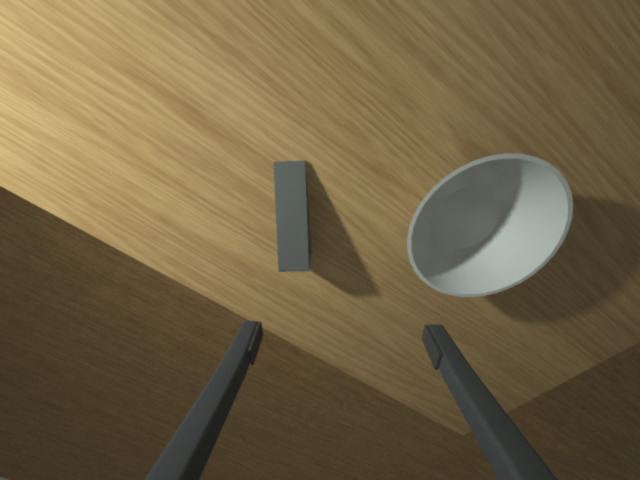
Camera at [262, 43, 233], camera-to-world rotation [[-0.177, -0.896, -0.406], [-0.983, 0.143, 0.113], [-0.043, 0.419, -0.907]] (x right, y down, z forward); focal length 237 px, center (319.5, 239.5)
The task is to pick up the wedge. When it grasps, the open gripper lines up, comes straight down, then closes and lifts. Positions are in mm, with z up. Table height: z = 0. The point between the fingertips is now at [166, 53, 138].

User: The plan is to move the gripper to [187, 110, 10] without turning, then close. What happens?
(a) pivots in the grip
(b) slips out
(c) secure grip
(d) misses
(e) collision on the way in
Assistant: c
